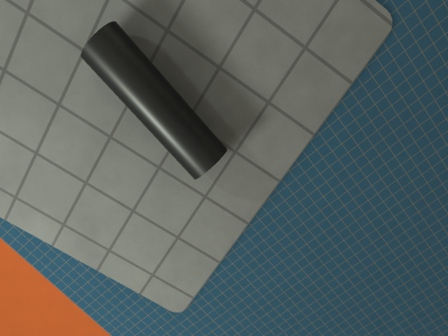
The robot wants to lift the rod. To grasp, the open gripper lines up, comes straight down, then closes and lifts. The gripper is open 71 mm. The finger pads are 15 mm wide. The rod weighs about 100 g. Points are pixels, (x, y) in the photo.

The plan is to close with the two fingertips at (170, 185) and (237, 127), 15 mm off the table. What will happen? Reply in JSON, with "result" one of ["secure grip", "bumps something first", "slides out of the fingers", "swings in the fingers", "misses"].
{"result": "secure grip"}
